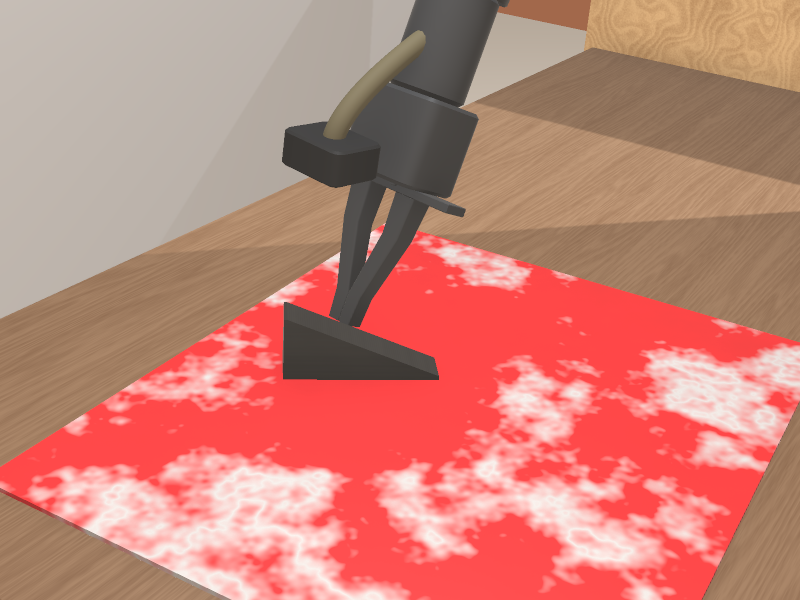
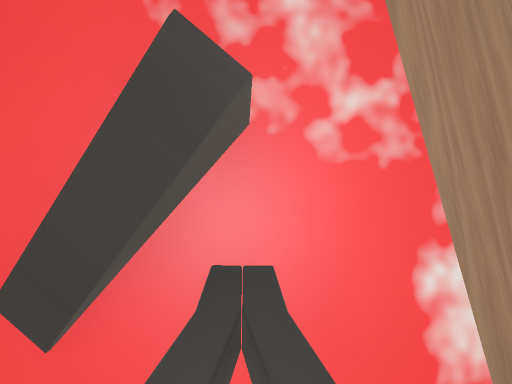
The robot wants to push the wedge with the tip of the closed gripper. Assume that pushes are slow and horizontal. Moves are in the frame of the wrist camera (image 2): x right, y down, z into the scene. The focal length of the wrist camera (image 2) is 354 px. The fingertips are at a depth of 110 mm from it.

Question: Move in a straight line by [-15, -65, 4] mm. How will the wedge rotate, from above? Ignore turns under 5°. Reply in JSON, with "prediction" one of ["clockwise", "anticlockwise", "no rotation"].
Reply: {"prediction": "anticlockwise"}

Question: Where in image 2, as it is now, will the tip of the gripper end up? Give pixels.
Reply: [194, 77]

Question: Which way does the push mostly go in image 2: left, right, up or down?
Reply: up

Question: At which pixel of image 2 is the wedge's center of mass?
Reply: [143, 173]
